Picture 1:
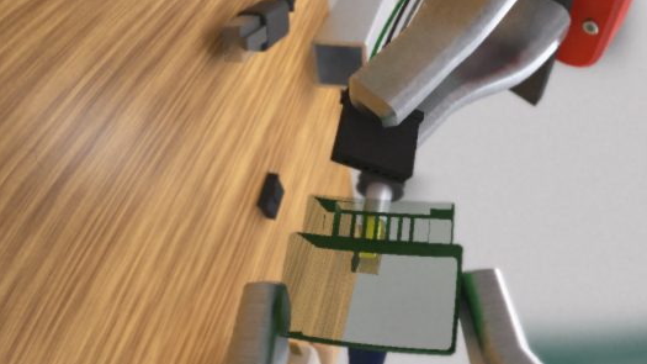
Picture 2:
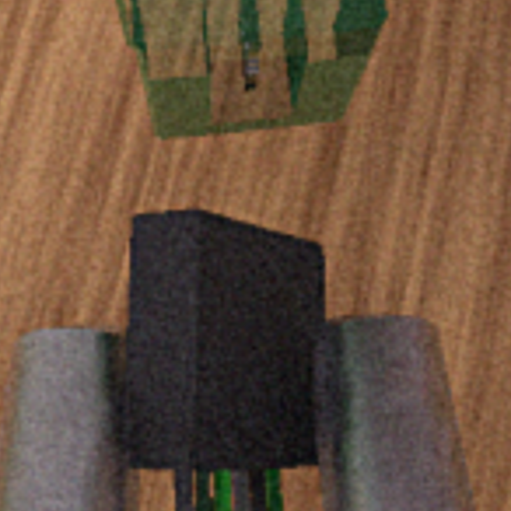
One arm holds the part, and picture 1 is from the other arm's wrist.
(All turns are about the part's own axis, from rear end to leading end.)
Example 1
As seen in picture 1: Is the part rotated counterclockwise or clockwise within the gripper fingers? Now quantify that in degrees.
clockwise, 30.9°
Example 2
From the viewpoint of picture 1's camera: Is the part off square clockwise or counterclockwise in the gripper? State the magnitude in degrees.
clockwise, 30.9°
